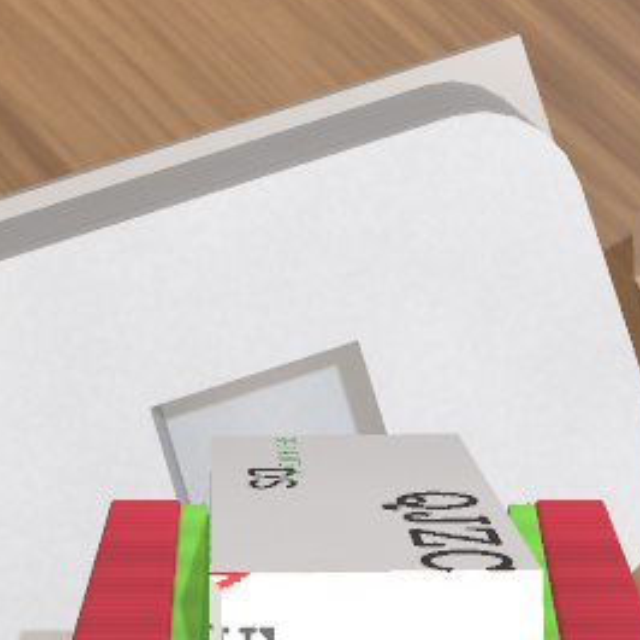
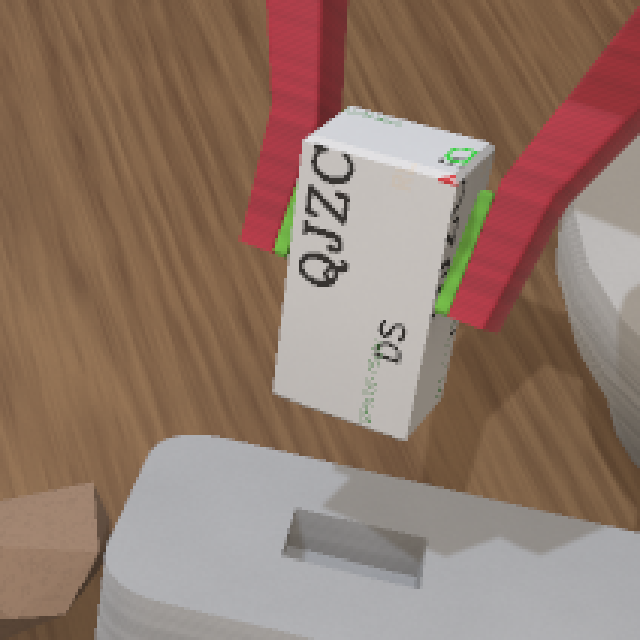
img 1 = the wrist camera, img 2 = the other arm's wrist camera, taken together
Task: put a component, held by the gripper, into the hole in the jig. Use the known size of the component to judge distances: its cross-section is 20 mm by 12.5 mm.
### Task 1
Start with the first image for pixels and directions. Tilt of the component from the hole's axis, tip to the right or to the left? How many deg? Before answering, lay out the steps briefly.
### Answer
Tip at (334, 514)
20 mm back along its center line: (355, 595)
If it were straight, that would be at (342, 616)
The difference has a component of 13.4 px to the right
At about 14.52 px/mm, that's 13.4 / 14.52 = 0.9 mm
Its rear end leans asin(0.9 / 20) = 3° that way, so its tip points to the left
Answer: left, 3°
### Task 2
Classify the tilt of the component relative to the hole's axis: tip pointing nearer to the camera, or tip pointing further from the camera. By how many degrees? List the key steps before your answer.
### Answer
Tip at (334, 514)
20 mm back along its center line: (355, 595)
If it were straight, that would be at (342, 616)
The difference has a component of 20.5 px nearer to the camera
At about 15.13 px/mm, that's 20.5 / 15.13 = 1.4 mm
Its rear end leans asin(1.4 / 20) = 4° that way, so its tip points further from the camera
Answer: further, 4°
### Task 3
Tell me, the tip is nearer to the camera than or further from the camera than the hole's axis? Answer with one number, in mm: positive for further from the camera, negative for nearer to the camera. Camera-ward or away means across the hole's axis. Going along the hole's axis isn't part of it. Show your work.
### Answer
The first image: tip at (334, 514), hole at (274, 442)
The second image: tip at (356, 400), hole at (355, 547)
Let g be the gap along the axis, d the offset away from the first image's camera, and s the offset to the right in the first image
s ≈ 5.0 mm
In the first image it looks 5.3 mm out along the axis: 0.29 g + 0.96 d - 0.05 s = 5.3
In the second image it looks 19.7 mm out along the axis: 0.82 g + 0.55 d + 0.14 s = 19.7
Solving: g = 24.2 mm, d = -1.5 mm
Answer: -1.5
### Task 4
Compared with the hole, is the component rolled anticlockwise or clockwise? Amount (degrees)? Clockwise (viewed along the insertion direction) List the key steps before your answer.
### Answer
Across its tip, its midline runs from (218, 516) to (448, 512)
Matched to the hole, that would run from (224, 552) to (442, 476)
So it's rolled about 17° clockwise
Answer: clockwise, 17°
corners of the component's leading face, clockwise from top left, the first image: (219, 443), (447, 440), (449, 585), (218, 589)
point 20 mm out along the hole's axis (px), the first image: (273, 517)
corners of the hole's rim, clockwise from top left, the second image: (295, 507), (427, 538), (420, 589), (281, 556)
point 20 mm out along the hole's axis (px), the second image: (386, 433)
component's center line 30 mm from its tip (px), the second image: (391, 193)
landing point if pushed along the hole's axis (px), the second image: (321, 539)
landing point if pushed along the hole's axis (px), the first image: (327, 425)
